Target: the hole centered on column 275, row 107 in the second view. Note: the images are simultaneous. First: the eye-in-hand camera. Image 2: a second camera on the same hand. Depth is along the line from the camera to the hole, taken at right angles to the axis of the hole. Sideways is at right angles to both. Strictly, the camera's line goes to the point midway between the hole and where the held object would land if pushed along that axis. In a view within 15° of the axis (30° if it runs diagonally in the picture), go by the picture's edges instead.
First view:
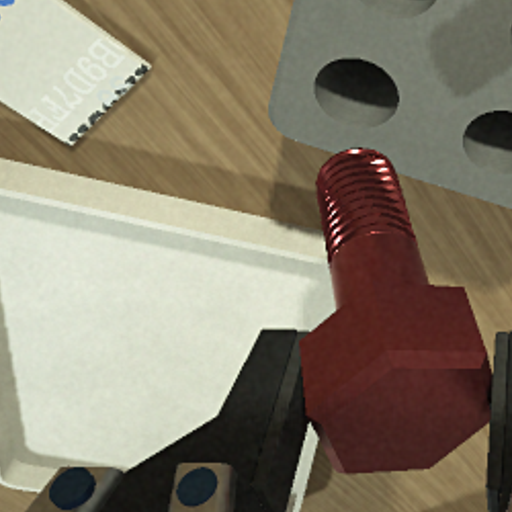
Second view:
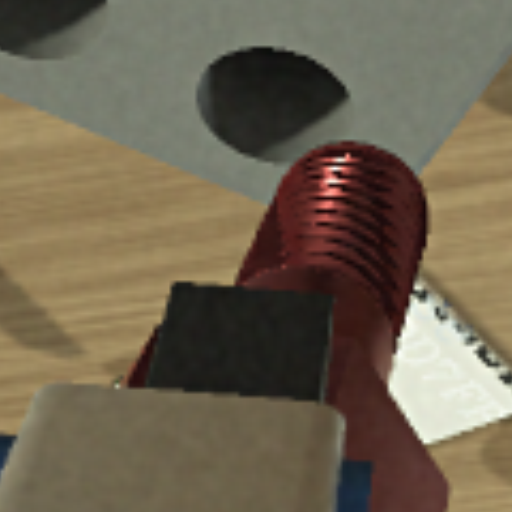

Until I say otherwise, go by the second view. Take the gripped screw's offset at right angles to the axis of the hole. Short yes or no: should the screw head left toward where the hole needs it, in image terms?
Yes
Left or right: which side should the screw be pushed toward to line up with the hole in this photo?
left
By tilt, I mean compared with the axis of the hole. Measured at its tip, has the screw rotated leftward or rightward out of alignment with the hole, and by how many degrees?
Rightward, 4.3°
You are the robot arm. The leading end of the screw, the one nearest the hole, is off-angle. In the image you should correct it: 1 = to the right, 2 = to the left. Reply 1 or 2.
2
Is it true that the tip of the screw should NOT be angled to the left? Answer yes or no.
no
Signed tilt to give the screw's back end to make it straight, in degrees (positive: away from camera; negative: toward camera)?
+19.0°
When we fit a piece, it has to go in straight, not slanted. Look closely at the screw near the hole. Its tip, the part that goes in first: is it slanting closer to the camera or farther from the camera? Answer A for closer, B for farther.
B
